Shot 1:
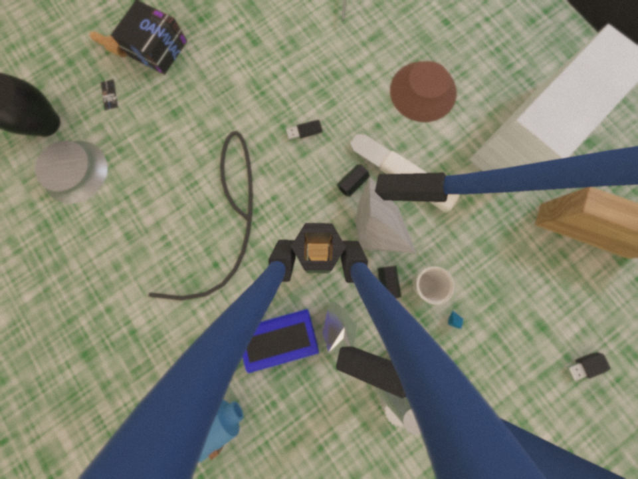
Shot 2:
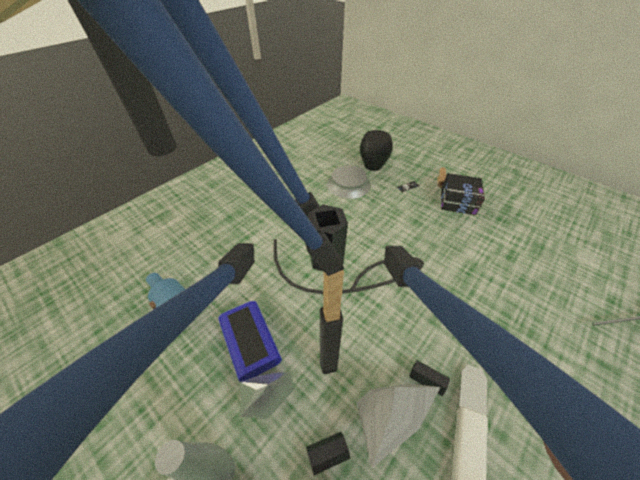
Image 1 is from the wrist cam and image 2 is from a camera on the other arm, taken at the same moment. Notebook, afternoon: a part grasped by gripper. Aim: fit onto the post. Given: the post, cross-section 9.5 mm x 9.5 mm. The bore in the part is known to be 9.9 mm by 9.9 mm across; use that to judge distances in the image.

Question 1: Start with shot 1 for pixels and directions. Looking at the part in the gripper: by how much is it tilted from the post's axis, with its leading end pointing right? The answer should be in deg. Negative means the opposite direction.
-1

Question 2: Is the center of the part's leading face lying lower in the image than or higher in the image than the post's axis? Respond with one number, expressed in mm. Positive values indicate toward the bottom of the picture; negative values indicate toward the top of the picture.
4.5

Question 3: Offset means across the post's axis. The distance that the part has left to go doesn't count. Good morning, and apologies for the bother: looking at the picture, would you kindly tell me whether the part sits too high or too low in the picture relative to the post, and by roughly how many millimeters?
Too low, by 4.5 mm

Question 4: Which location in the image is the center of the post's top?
[318, 247]

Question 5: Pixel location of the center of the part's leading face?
[318, 254]

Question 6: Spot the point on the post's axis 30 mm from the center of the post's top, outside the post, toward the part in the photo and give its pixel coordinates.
[316, 238]

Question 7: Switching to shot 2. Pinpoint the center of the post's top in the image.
[333, 268]

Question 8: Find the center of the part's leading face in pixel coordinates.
[326, 259]

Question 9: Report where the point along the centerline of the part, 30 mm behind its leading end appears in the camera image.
[327, 219]

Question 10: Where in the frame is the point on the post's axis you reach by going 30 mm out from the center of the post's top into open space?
[335, 231]

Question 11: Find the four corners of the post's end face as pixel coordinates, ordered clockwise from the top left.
[323, 263], [339, 259], [344, 273], [327, 276]

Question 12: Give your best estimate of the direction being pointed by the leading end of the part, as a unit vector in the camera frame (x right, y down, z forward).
[0.00, 0.65, 0.76]

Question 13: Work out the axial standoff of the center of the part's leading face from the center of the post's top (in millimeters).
9.6 mm

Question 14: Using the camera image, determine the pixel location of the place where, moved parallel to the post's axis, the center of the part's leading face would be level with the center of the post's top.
[325, 269]

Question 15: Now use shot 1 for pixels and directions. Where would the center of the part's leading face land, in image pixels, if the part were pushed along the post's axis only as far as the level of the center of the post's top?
[318, 256]

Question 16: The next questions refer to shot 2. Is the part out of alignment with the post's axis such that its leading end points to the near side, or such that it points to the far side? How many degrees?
far side, 1°

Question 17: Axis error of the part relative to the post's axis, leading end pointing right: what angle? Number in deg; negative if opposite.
-1

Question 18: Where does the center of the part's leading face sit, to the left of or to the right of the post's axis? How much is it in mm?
left, 4.3 mm

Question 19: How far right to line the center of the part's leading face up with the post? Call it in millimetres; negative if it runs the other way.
4.3
